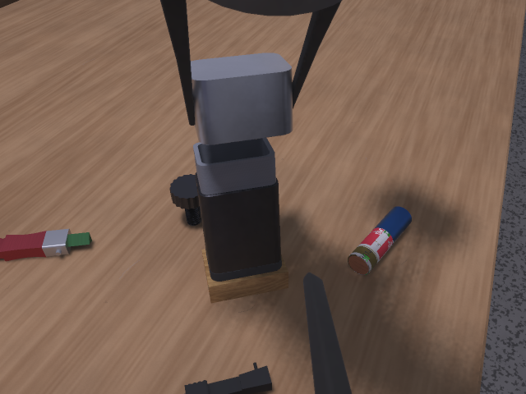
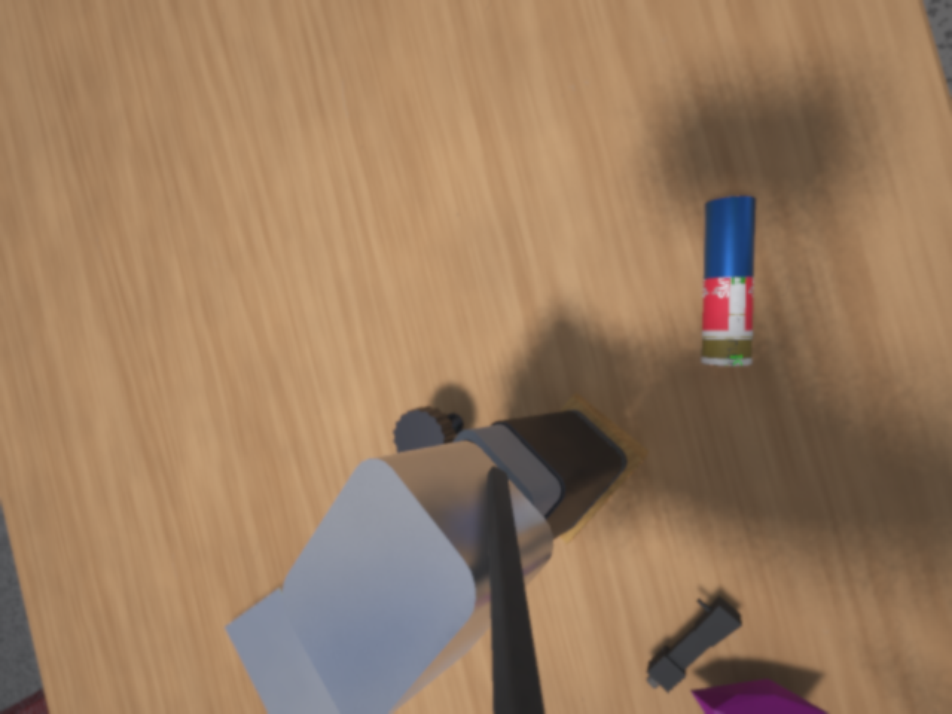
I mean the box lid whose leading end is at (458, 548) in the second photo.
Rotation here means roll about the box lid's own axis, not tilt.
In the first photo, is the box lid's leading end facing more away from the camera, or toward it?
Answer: away
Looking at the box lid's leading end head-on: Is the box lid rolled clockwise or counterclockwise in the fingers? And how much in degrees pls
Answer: 0 deg
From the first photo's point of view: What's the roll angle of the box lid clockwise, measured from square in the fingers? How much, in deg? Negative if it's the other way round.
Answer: 0
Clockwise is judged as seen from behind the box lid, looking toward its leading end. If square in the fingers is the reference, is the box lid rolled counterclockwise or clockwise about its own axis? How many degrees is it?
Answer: 0 deg
